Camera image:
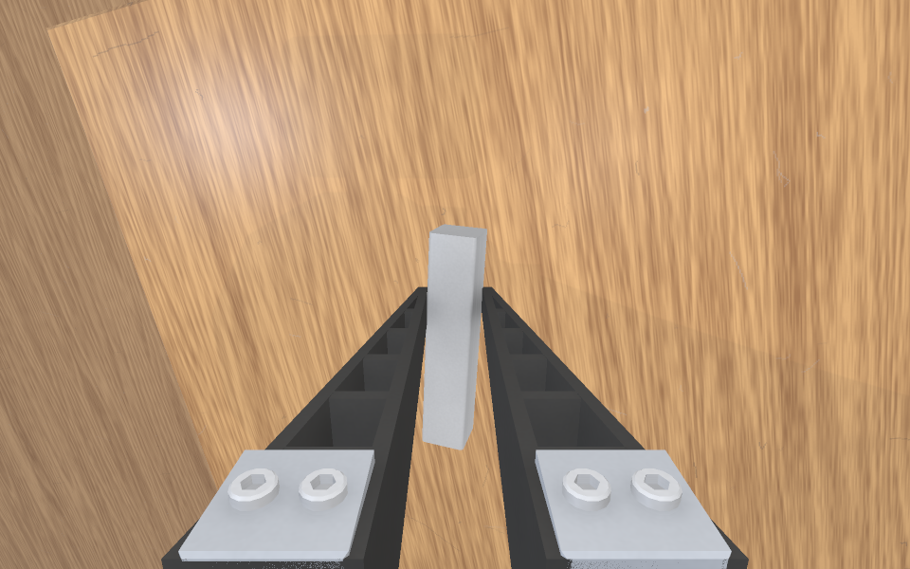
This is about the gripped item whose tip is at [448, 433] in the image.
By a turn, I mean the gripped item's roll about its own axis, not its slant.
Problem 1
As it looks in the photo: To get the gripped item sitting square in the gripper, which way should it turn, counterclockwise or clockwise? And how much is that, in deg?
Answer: Counterclockwise, 17°
